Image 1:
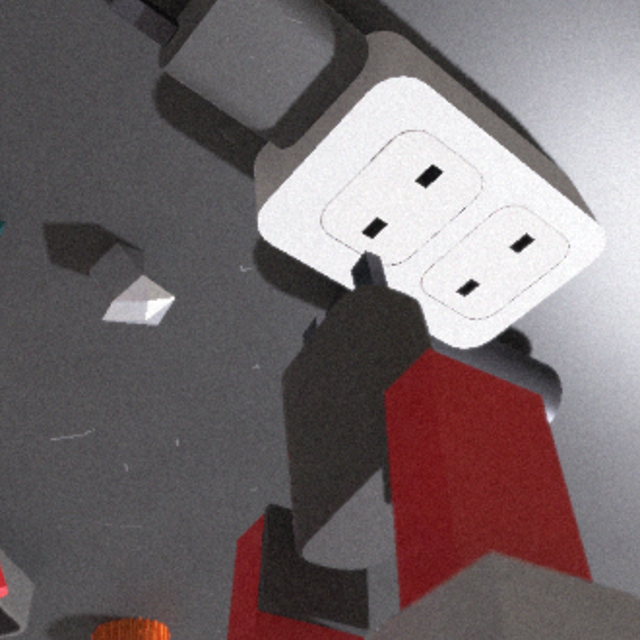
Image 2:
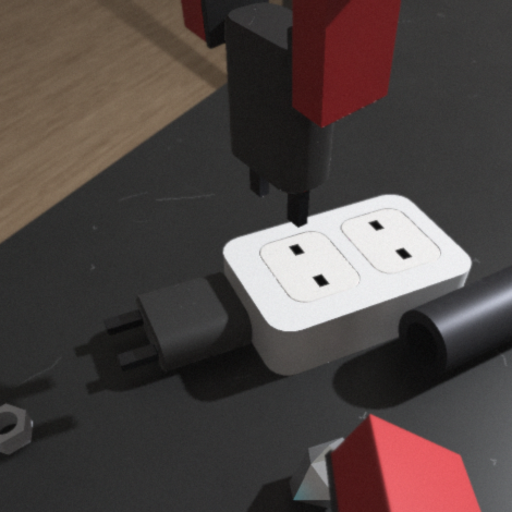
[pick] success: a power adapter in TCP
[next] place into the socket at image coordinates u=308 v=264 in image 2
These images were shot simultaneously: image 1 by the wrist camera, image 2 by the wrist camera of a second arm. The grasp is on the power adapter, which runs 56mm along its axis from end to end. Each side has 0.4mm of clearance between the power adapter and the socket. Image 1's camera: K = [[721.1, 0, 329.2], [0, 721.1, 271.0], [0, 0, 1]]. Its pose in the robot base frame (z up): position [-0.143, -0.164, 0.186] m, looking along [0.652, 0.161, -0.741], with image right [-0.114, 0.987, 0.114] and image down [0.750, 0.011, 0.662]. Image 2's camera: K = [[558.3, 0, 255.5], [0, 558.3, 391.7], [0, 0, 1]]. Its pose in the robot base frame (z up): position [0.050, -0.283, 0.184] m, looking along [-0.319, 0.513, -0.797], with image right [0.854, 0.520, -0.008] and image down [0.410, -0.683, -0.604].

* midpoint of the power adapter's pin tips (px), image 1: (339, 295)
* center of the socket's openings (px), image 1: (401, 203)
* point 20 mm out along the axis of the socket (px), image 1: (415, 248)
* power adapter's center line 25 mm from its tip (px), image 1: (355, 378)
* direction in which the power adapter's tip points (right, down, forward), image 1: [-0.12, -0.65, 0.75]
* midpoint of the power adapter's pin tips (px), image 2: (277, 207)
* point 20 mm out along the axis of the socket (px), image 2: (311, 225)
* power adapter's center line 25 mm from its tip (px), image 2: (279, 137)
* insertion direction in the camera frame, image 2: [0.01, 0.60, 0.80]
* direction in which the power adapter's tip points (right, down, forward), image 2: [0.01, 0.61, 0.79]
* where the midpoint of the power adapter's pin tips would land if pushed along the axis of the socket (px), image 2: (275, 294)
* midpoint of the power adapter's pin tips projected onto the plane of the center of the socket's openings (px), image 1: (321, 191)
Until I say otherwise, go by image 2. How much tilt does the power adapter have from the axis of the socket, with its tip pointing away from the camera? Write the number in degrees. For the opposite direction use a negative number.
0
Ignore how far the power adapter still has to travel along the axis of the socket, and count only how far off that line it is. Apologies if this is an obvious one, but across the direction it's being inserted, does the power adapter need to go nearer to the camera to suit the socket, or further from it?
further
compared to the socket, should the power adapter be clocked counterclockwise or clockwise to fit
clockwise
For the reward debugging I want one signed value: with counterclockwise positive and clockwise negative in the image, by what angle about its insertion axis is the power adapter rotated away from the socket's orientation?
11°
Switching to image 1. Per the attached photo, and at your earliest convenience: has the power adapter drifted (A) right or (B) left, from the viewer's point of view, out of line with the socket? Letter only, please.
B
